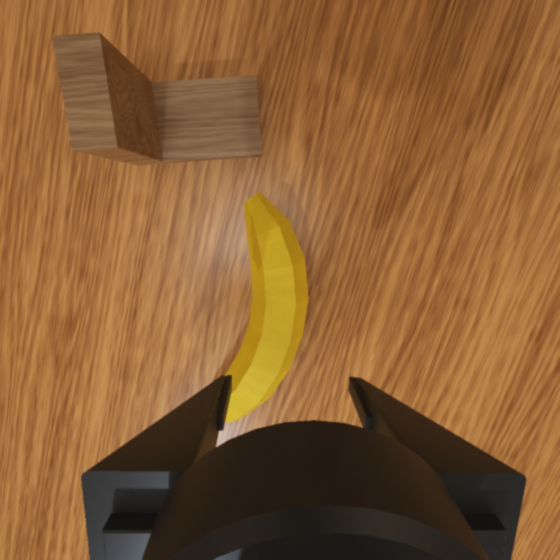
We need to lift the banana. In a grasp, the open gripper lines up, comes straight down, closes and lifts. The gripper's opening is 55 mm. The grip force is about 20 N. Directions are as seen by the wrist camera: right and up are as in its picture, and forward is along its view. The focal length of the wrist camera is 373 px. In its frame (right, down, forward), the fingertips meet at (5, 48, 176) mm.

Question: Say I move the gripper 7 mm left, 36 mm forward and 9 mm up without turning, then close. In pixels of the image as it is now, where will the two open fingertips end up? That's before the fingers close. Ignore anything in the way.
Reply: (228, 348) and (325, 349)

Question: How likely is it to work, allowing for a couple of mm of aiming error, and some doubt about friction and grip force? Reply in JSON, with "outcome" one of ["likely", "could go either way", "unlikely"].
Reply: {"outcome": "unlikely"}

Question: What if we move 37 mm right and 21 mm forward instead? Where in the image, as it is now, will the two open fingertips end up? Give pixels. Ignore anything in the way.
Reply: (307, 371) and (411, 372)

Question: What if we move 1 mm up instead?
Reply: (232, 379) and (348, 381)

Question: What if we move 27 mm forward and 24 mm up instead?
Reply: (238, 324) and (339, 326)

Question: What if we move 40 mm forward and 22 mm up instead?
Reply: (241, 325) and (336, 326)

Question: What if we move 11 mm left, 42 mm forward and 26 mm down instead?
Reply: (222, 407) and (316, 408)

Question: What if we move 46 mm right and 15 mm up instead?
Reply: (330, 350) and (445, 352)

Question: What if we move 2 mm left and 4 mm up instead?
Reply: (228, 372) and (344, 373)

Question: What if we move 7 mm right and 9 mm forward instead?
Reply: (248, 376) and (358, 378)
